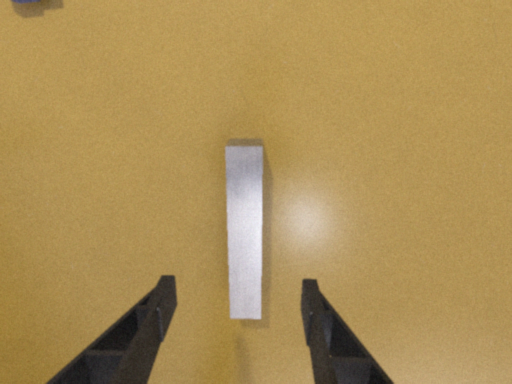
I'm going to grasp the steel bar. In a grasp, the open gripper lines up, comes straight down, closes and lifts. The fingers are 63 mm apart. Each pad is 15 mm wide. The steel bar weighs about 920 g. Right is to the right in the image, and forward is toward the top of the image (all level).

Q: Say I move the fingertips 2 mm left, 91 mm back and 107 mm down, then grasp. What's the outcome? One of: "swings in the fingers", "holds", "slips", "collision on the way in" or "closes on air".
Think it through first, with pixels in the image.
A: Open fingertips: (212, 302) and (281, 304)
Their height above the table: 7 mm
Way in: clear.
The fingers overlap it by 24 mm from their tips.
Width at the pads: 25 mm
Once gripped, the pads press on it head-on.
Weight: about 920 g
Center of mass: (245, 231), 72 mm horizontally from the middle of where it's gripped
That's more twist than the pads can resist.
Answer: swings in the fingers

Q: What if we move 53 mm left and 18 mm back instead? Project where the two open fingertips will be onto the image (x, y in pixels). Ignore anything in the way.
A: (79, 317) and (198, 321)

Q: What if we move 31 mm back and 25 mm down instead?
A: (191, 307) and (294, 309)

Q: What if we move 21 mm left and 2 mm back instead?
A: (137, 293) and (260, 296)

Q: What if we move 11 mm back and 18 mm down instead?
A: (186, 287) and (296, 289)

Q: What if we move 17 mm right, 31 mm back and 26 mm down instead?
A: (219, 307) and (322, 310)

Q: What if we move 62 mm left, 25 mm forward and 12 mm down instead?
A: (60, 233) and (180, 236)

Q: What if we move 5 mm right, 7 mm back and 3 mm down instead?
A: (188, 299) and (309, 302)

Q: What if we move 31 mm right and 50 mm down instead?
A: (243, 243) and (340, 245)
